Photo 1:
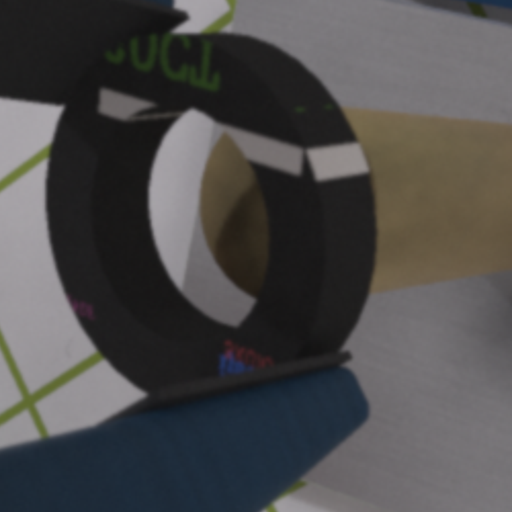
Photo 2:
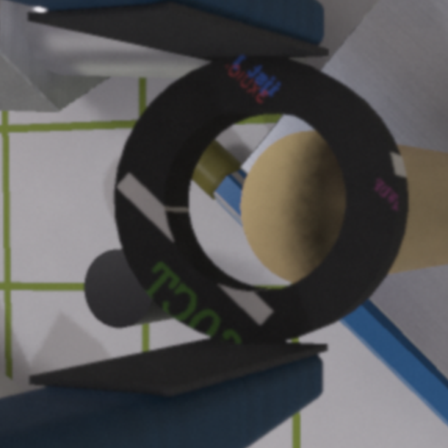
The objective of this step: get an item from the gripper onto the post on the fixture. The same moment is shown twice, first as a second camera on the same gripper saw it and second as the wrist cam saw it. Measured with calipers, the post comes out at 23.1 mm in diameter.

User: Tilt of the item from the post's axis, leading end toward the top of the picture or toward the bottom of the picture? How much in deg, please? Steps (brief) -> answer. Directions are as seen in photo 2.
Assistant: Leading end at [273, 201]
10 mm back along its center line: [249, 199]
If it were straight, that would be at [235, 200]
The difference has a component of 1.5 px toward the top of the picture
At about 7.85 px/mm, that's 1.5 / 7.85 = 0.2 mm
Its rear end leans asin(0.2 / 10) = 1° that way, so its leading end points toward the bottom of the picture
=> down, 1 deg
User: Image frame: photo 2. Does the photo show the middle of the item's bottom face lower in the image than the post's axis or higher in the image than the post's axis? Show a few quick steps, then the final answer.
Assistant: Leading end at [273, 201], post at [310, 208]
Gap along the axis ≈ 11.2 mm
Pushed straight on, it lands at [310, 201]
Its miss has a component of 6.6 px toward the top of the picture
Scale that way ≈ 6.76 px/mm
Offset = 6.6 / 6.76 = 1.0 mm
=> higher
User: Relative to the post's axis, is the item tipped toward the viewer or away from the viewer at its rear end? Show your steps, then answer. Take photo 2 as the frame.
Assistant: Leading end at [273, 201]
10 mm back along its center line: [249, 199]
If it were straight, that would be at [235, 200]
The difference has a component of 13.1 px toward the viewer
At about 7.06 px/mm, that's 13.1 / 7.06 = 1.9 mm
Its rear end leans asin(1.9 / 10) = 11° that way, so its leading end points away from the viewer
=> toward
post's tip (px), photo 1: [285, 204]
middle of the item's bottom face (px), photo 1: [232, 214]
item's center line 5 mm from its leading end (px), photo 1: [198, 221]
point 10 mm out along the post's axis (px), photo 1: [235, 206]
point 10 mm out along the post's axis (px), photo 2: [278, 208]
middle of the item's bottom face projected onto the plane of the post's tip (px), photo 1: [289, 212]
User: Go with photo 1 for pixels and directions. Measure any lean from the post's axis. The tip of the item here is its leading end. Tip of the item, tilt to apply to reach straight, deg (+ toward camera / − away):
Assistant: -9°
